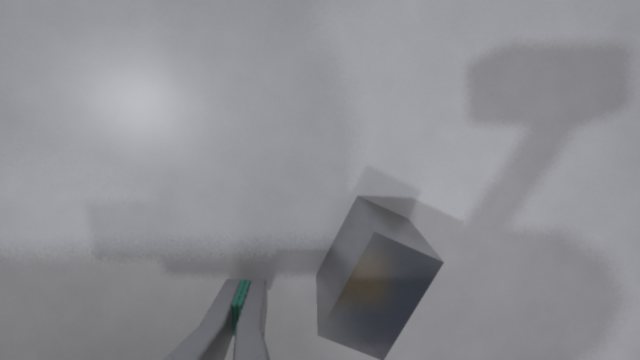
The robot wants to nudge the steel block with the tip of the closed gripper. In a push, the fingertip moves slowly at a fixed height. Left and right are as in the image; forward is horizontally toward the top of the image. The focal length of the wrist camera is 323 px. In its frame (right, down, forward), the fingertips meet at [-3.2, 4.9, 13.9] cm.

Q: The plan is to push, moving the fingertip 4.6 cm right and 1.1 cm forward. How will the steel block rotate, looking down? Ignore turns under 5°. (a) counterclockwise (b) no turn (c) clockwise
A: a
